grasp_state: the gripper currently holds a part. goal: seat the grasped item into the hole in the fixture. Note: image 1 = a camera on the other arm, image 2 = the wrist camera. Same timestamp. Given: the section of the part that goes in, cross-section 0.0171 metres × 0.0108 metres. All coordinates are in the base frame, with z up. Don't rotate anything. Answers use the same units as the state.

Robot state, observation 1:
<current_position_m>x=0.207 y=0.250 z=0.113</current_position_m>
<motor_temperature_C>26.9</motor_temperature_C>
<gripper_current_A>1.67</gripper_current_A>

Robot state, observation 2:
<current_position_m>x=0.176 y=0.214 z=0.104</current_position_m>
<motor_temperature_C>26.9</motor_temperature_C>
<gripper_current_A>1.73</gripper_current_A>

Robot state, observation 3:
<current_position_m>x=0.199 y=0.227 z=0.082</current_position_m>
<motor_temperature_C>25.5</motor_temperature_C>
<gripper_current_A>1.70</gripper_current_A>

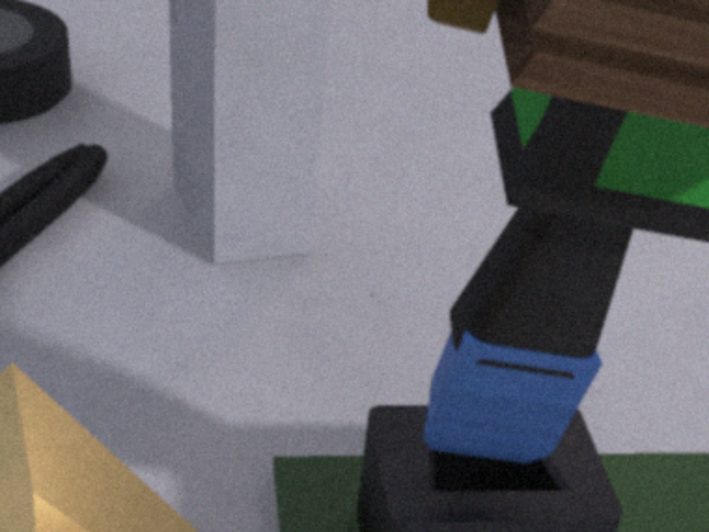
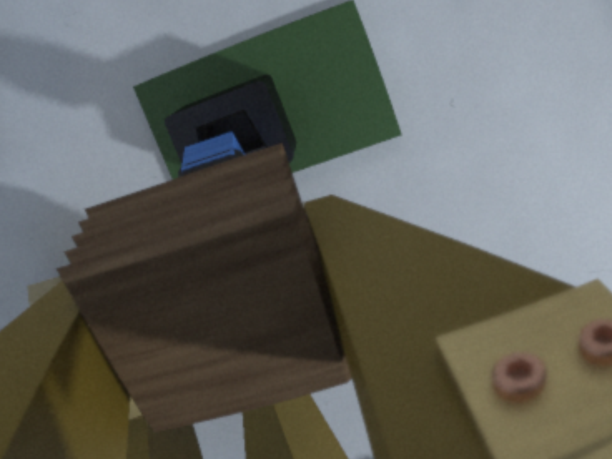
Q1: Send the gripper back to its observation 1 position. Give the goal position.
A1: x=0.207 y=0.250 z=0.113
